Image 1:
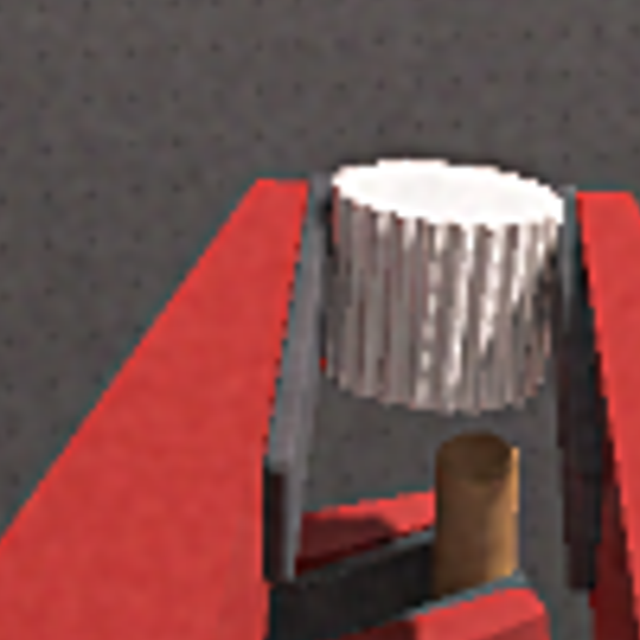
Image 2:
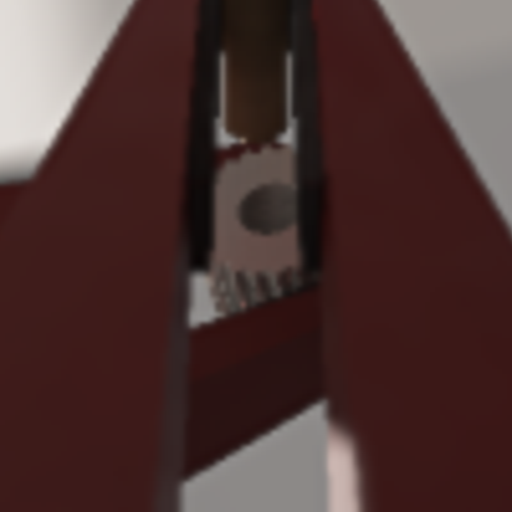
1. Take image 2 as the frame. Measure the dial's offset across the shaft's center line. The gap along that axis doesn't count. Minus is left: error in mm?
1.5 mm
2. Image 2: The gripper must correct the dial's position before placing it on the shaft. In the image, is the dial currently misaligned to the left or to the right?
To the right
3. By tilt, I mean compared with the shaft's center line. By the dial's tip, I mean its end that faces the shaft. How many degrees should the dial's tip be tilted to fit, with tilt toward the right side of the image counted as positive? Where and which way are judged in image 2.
11°
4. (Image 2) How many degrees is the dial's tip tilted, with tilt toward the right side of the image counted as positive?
-11°
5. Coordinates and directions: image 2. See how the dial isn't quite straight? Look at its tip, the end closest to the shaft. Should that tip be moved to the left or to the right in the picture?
Right
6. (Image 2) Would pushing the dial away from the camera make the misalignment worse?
No
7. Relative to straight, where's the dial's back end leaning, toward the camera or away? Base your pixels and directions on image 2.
It's leaning away from the camera.
